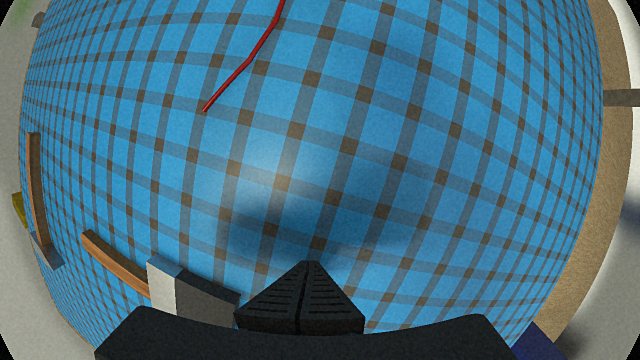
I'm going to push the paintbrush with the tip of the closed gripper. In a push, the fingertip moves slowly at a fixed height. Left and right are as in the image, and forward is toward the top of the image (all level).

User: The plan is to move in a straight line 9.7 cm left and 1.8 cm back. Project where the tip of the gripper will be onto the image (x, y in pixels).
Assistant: (174, 275)

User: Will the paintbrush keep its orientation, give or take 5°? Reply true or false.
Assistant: true
